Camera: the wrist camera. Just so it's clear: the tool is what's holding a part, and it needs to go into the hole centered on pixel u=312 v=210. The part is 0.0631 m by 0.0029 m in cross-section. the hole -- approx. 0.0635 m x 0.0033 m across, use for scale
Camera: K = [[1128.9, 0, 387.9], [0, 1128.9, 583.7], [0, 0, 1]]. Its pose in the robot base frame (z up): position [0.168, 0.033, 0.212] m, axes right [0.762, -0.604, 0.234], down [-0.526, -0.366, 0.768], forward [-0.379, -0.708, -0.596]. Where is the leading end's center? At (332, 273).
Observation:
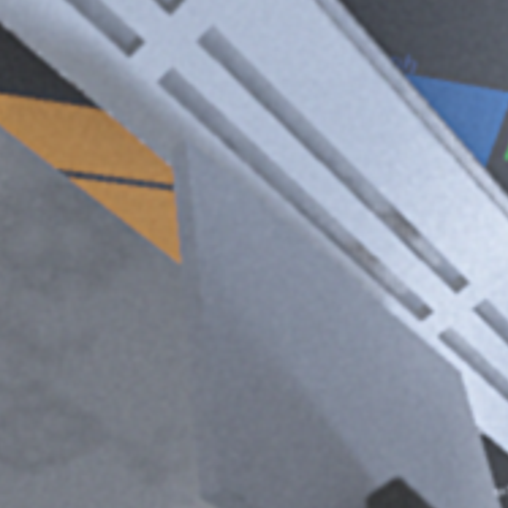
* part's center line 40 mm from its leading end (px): (372, 460)
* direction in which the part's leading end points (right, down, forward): [-0.16, -0.79, 0.59]
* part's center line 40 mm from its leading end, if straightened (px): (393, 453)
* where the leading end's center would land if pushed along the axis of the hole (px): (318, 229)
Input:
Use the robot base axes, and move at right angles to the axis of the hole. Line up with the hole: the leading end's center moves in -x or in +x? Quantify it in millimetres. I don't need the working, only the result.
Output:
+x, 1.6 mm
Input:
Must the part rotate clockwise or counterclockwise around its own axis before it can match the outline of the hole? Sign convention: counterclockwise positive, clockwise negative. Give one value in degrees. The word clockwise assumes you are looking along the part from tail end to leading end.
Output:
-2
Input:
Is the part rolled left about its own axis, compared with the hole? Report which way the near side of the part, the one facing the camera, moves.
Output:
yes
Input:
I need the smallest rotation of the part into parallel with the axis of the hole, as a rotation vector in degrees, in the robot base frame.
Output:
[2, 4, 0]
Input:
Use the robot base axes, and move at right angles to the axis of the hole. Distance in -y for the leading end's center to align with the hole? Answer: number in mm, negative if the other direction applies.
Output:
-3.2
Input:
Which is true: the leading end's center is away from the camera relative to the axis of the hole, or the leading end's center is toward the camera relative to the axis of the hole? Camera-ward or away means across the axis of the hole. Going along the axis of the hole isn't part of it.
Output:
away
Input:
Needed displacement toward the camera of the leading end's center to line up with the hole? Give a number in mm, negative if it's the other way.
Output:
+3.6
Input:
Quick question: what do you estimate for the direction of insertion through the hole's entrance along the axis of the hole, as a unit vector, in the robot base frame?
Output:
[0.00, 0.00, -1.00]
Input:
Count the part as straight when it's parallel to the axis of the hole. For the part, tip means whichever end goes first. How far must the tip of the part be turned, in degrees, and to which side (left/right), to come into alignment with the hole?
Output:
4 degrees, left
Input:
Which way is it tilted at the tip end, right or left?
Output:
right
